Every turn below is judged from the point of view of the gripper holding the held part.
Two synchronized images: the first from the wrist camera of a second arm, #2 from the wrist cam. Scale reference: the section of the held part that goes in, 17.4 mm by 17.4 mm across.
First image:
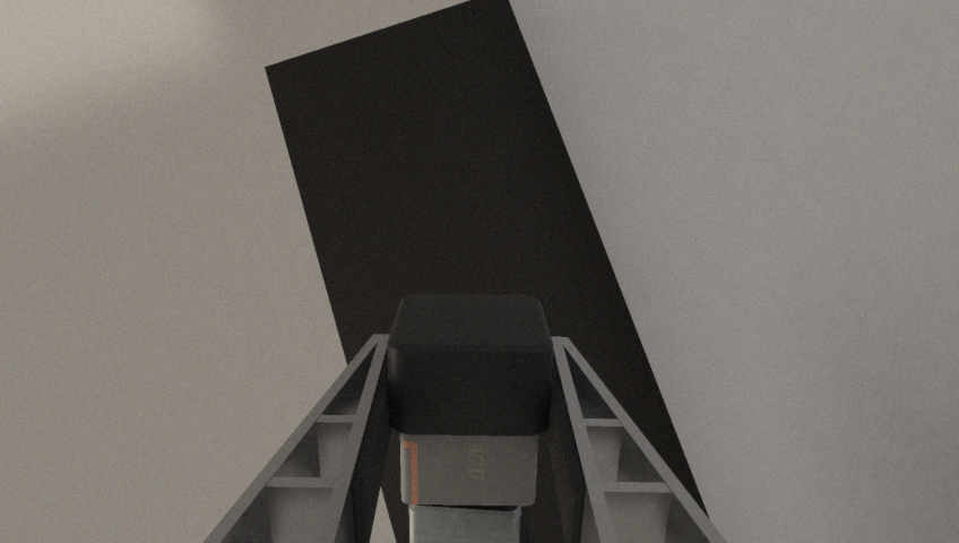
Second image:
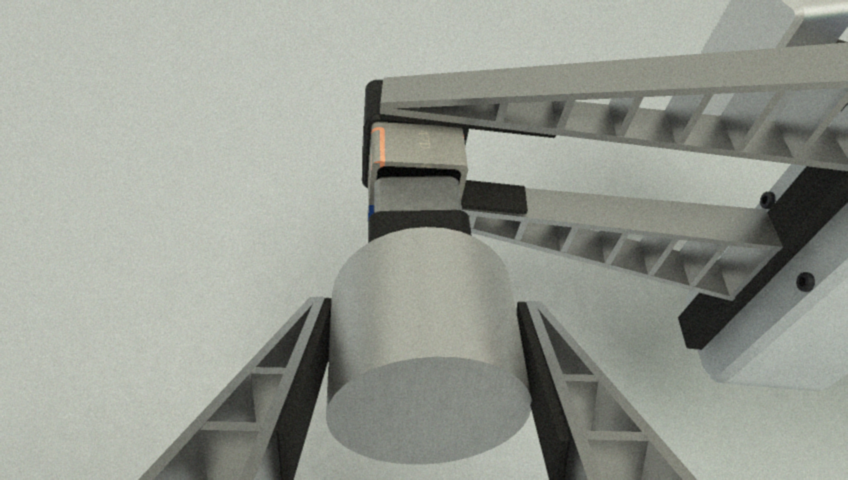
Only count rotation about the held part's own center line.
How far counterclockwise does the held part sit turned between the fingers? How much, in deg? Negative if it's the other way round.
-2
